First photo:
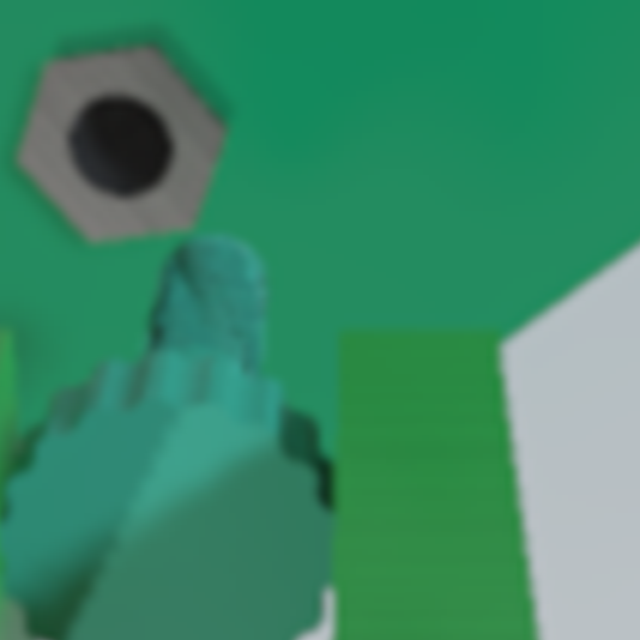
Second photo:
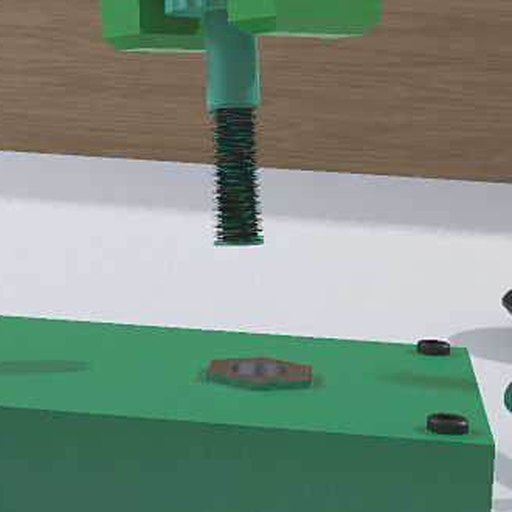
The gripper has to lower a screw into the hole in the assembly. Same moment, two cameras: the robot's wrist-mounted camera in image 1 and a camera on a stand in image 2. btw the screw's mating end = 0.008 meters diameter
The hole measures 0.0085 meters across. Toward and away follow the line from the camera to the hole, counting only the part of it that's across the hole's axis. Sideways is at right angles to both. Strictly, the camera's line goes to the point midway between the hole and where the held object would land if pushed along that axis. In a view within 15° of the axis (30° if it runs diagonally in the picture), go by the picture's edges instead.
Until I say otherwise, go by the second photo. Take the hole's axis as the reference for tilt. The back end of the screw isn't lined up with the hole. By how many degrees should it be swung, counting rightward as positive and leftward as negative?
+5°
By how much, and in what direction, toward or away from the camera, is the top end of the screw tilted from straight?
5° away from the camera
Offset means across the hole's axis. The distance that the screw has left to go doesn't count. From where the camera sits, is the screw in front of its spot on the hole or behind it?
behind
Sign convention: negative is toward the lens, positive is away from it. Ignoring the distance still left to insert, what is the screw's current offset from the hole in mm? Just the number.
10.4
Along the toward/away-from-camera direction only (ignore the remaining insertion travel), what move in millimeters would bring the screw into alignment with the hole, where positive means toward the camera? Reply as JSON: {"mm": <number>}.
{"mm": 10.4}
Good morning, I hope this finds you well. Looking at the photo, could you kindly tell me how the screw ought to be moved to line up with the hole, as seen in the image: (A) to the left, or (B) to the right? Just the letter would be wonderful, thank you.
B
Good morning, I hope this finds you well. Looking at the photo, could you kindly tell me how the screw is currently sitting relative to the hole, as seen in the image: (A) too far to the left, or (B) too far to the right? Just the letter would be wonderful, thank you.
A
